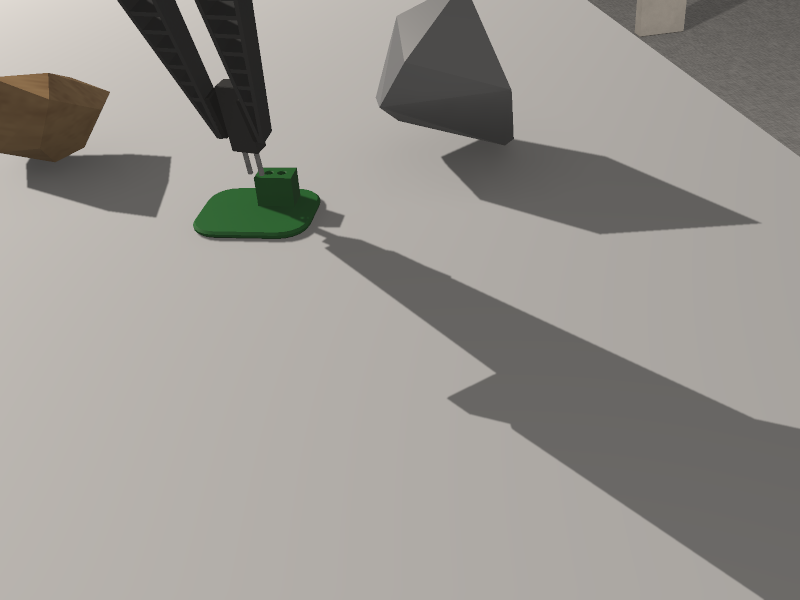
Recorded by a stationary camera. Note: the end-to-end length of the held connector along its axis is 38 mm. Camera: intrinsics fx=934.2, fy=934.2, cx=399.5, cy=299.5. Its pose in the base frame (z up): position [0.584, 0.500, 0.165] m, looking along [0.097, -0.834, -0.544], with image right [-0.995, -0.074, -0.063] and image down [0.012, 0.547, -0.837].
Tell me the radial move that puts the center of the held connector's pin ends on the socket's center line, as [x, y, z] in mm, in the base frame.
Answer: [-6.5, -3.4, 0.0]
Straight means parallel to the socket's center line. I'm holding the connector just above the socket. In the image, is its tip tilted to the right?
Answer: Yes
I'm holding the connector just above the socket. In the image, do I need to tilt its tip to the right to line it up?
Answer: No
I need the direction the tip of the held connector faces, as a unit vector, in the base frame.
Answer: [-0.06, -0.11, -0.99]
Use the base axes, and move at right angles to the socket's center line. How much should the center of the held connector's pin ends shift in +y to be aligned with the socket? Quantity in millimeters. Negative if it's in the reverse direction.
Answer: -3.4
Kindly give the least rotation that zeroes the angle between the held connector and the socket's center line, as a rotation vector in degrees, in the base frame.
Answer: [6, -4, 0]
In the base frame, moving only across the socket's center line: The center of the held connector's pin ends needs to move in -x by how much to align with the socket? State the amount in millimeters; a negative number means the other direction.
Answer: 6.5
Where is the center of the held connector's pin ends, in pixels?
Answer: (256, 173)
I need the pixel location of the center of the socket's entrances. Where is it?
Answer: (275, 172)
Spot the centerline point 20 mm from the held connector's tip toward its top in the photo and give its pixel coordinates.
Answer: (243, 127)
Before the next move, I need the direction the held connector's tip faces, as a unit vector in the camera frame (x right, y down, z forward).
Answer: [0.13, 0.77, 0.62]
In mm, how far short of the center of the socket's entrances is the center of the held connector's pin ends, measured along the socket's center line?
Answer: 1.3 mm
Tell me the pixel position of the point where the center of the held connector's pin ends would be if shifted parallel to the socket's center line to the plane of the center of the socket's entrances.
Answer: (256, 177)
